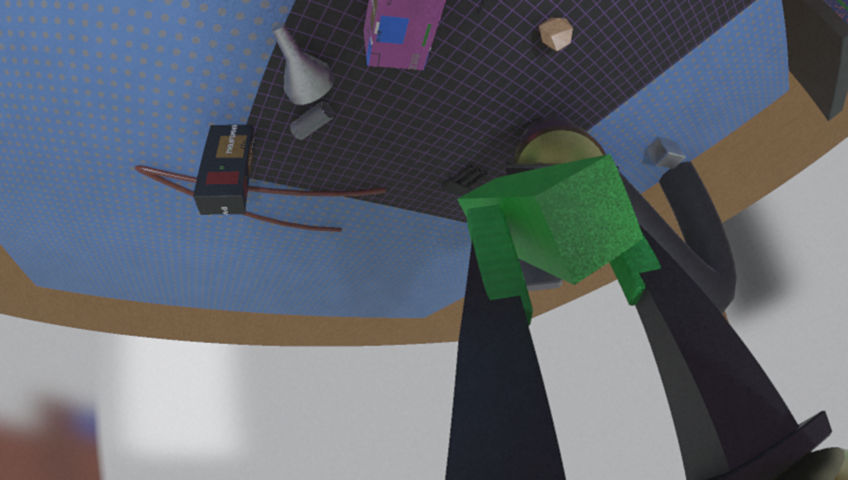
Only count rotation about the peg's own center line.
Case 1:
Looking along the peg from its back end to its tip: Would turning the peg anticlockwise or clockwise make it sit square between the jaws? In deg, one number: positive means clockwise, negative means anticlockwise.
20
